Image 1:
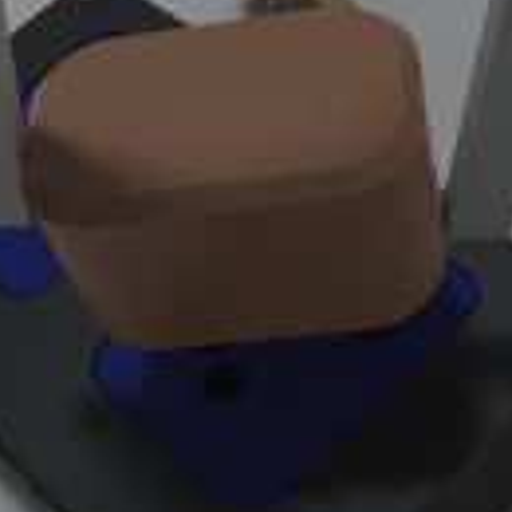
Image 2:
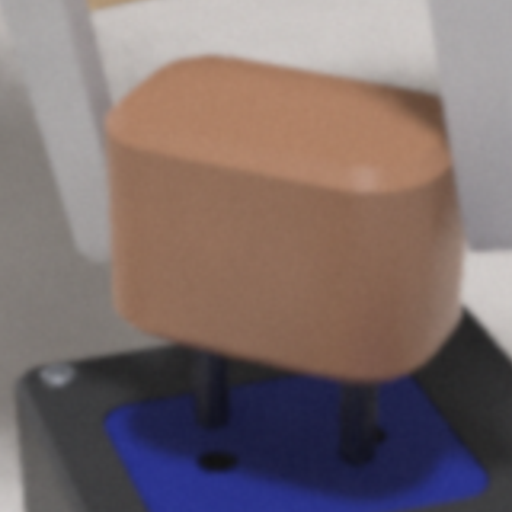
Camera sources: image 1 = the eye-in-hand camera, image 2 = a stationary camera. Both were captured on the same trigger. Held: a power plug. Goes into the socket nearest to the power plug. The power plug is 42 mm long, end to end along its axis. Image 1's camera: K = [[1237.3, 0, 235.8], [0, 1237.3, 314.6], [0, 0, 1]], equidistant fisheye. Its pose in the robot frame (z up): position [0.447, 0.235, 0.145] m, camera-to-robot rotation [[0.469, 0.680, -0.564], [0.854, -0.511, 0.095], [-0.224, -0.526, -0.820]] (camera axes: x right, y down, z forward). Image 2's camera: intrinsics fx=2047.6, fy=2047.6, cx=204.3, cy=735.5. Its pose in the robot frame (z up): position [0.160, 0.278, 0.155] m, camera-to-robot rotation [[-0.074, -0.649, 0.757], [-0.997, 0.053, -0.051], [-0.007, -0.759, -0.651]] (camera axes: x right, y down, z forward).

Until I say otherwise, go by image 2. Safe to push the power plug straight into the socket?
No. Turn the power plug 44 degrees counterclockwise, as seen from its tail end. Shift the power plug 1.1 mm right and 1.3 mm towards the camera. Then guide it straight in.

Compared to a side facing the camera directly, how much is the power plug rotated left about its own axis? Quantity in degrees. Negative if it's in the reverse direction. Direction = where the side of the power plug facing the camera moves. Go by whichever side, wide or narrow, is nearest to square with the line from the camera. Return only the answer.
24

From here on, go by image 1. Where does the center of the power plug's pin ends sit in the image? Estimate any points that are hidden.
(294,333)

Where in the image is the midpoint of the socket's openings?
(281,329)

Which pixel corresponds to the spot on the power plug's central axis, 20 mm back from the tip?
(260,235)

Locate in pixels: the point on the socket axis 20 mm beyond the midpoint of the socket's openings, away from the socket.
(245,232)

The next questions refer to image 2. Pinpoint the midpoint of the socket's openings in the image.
(292,448)

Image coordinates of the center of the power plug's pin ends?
(283,440)

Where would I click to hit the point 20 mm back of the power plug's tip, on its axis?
(285,291)

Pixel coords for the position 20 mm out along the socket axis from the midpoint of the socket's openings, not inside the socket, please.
(296,298)

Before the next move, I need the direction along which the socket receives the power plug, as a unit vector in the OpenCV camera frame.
[0.01, 0.76, 0.65]

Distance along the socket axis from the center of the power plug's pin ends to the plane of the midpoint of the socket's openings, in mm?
0.2 mm

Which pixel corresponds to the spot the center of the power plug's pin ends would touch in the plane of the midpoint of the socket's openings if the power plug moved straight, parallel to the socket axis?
(283,442)

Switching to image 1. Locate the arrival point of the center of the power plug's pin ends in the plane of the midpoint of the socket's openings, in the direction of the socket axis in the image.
(294,333)
